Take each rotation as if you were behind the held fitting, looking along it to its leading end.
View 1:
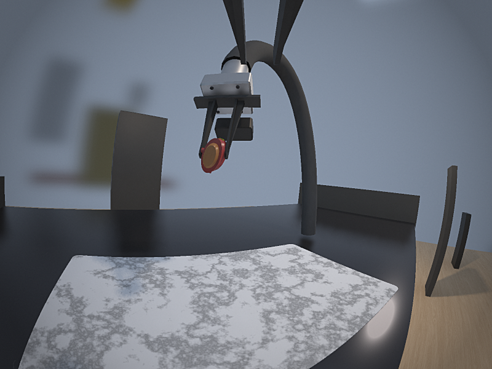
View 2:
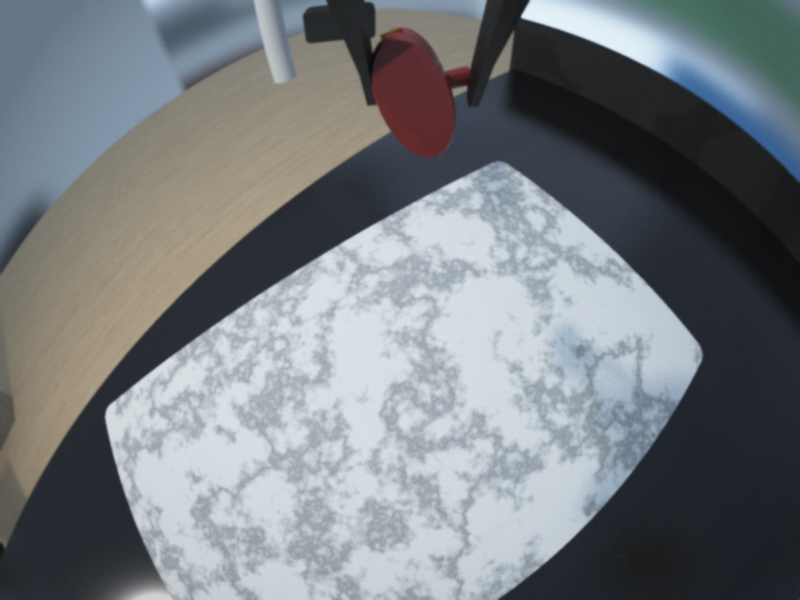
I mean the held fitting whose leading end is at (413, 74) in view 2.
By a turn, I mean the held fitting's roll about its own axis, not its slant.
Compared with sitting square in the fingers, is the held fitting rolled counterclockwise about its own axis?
yes
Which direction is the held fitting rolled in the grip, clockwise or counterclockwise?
counterclockwise
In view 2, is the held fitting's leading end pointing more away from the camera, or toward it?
away
